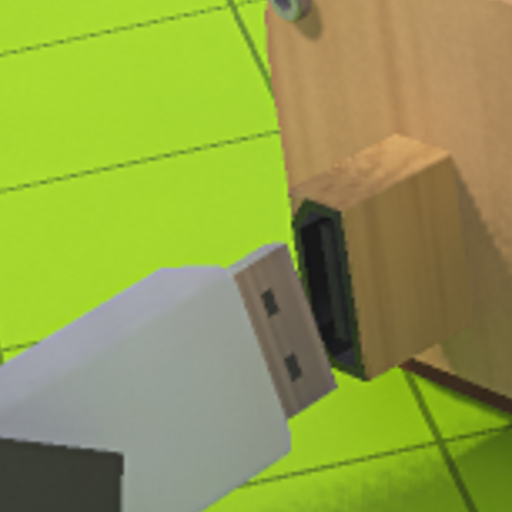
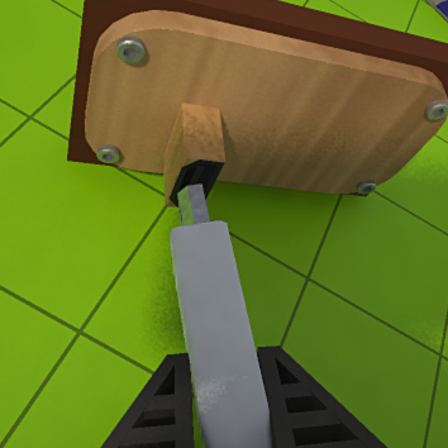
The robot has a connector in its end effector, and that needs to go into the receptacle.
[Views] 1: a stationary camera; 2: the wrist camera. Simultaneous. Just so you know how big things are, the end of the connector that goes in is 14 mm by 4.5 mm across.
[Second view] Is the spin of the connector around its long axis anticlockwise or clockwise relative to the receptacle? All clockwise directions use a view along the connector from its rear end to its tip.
anticlockwise
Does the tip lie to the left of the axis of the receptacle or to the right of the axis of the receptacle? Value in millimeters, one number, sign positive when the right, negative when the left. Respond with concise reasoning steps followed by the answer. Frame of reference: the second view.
Tip at (190, 204), receptacle at (193, 185)
Gap along the axis ≈ 3.3 mm
Pushed straight in, it lands at (189, 189)
Its miss has a component of 4.7 px to the left
Scale that way ≈ 5.15 px/mm
Offset = 4.7 / 5.15 = 0.9 mm
=> -0.9
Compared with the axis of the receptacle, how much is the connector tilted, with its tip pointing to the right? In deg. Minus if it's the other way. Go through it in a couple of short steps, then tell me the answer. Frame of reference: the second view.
Tip at (190, 204)
30 mm back along its center line: (219, 356)
If it were straight, that would be at (198, 358)
The difference has a component of 21.5 px to the right
At about 6.08 px/mm, that's 21.5 / 6.08 = 3.5 mm
Its rear end leans asin(3.5 / 30) = 7° that way, so its tip points to the left
=> -7
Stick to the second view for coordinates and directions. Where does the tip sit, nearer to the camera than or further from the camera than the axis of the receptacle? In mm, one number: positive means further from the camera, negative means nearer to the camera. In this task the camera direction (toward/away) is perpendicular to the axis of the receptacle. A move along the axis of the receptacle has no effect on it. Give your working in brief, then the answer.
The second view: tip at (190, 204), receptacle at (193, 185)
The first view: tip at (297, 315), receptacle at (326, 286)
Let g be the gap along the axis, d the offset away from the second view's camera, and s the offset to the right in the second view
s ≈ -0.9 mm
In the second view it looks 3.5 mm out along the axis: 0.83 g + 0.56 d = 3.5
In the first view it looks 1.0 mm across the axis (down is positive): 0.96 d + 0.27 s = 1.0
Solving: g = 3.3 mm, d = 1.3 mm
=> +1.3
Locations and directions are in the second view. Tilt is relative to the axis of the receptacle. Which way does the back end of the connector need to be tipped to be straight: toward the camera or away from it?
The back end needs to be tipped toward the camera.
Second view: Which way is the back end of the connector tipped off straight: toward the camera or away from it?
The back end is tipped away from the camera.
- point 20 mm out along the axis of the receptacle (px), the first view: (152, 378)
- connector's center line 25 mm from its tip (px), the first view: (100, 440)
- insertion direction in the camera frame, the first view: [0.76, -0.45, 0.46]
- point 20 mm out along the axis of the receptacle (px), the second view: (199, 280)
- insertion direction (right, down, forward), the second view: [-0.11, -0.85, 0.51]
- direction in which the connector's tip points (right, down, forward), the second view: [-0.22, -0.86, 0.46]
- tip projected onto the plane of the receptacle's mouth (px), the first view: (325, 300)
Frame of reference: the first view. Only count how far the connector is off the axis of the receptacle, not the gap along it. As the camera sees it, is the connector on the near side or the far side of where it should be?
the far side
